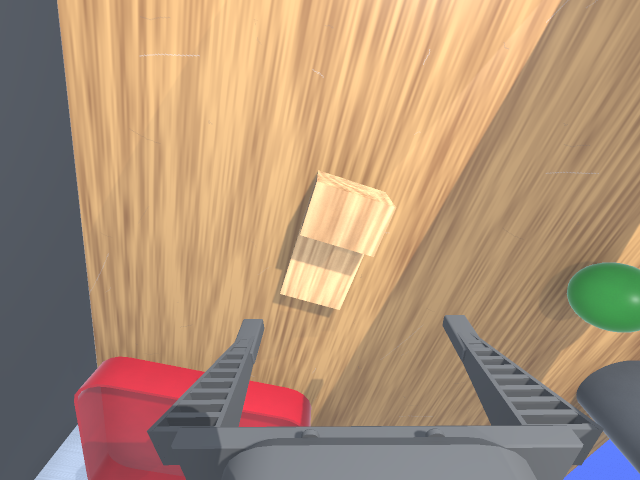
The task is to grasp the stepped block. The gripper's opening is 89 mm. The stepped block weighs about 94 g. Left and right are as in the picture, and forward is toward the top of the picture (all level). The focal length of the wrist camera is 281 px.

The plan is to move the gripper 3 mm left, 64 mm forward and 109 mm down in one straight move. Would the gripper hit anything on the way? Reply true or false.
false

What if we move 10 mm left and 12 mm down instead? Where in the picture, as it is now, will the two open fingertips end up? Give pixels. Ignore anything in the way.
(250, 308) and (415, 304)

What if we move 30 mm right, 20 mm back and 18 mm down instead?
(322, 329) and (476, 326)
